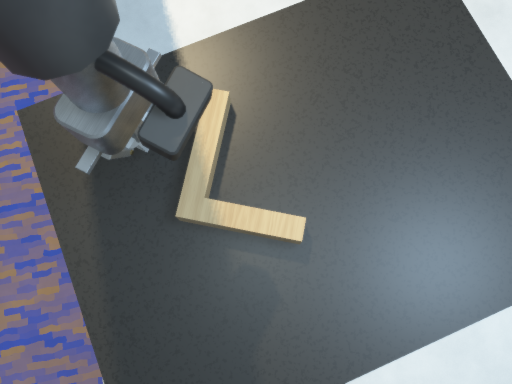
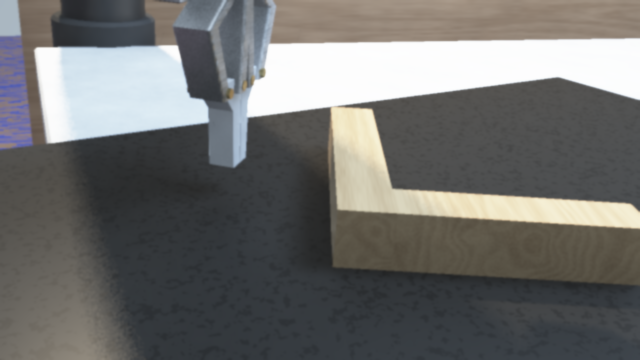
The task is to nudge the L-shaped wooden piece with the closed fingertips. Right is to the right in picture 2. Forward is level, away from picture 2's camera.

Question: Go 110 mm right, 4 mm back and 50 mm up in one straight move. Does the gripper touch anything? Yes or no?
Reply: No
